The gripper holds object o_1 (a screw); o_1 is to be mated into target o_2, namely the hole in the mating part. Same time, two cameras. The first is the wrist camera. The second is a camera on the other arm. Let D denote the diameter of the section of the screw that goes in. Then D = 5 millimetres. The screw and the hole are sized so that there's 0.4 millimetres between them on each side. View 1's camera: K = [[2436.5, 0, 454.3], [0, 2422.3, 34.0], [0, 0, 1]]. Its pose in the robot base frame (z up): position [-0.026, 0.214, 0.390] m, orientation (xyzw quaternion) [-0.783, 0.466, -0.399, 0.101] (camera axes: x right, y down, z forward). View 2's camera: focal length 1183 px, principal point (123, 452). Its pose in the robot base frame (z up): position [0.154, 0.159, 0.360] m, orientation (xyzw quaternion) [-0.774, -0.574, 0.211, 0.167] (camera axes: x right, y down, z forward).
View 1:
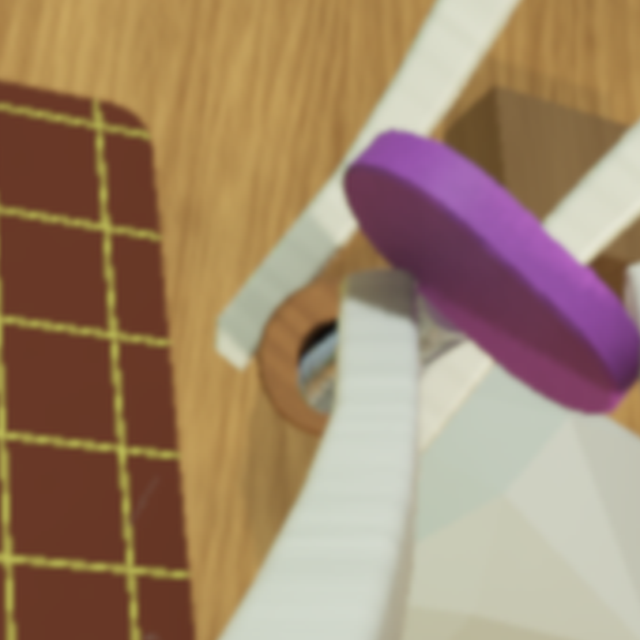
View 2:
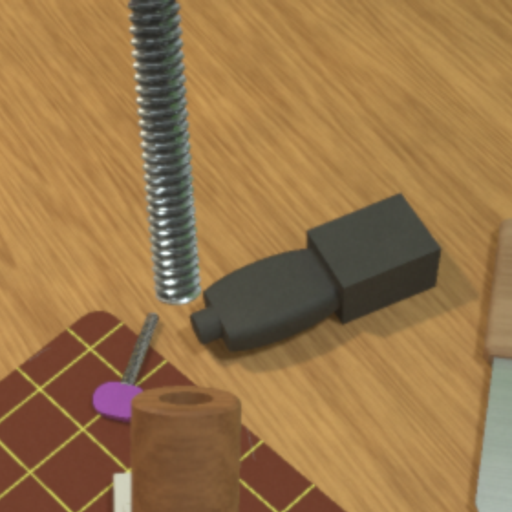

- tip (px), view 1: (331, 380)
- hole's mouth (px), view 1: (336, 358)
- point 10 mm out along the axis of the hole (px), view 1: (331, 360)
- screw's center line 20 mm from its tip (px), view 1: (402, 333)
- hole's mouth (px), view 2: (185, 398)
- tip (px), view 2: (178, 295)
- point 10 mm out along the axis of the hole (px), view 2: (187, 305)
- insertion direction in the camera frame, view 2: [0.00, 0.96, 0.29]
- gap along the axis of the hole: 10.8 mm
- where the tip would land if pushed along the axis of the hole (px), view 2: (177, 395)
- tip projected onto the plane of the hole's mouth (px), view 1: (336, 377)

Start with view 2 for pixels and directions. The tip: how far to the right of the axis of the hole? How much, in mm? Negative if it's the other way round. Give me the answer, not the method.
-0.9

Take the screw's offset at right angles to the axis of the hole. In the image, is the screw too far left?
Yes

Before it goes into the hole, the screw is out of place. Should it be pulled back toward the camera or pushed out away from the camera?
Pulled back

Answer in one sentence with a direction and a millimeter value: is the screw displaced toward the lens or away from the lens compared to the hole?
It is displaced 1.0 mm away from the lens.

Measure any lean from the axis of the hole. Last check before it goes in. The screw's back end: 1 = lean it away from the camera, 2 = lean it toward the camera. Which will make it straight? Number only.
1

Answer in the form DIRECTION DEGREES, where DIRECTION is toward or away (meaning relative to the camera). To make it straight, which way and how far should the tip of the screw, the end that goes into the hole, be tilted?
toward 17

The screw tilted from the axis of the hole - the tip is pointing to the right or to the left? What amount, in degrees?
right, 5 deg

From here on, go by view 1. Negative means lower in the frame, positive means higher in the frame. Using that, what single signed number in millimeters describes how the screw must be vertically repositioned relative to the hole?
+1.4 mm
